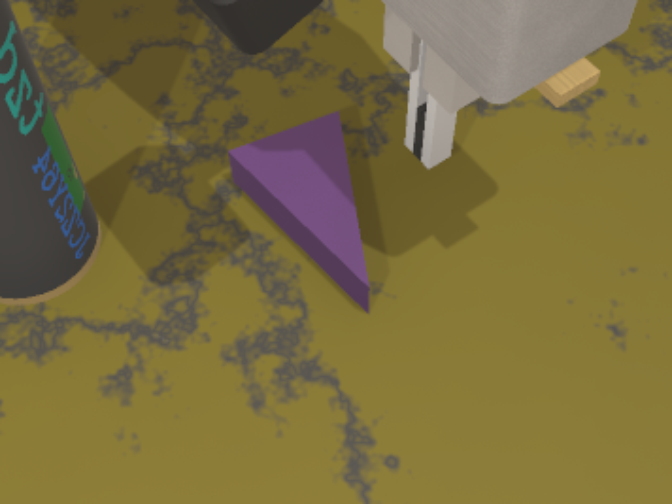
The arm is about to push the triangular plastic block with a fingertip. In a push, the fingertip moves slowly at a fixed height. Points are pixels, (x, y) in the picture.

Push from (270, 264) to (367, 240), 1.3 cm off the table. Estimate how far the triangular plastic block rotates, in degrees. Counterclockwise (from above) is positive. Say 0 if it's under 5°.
32
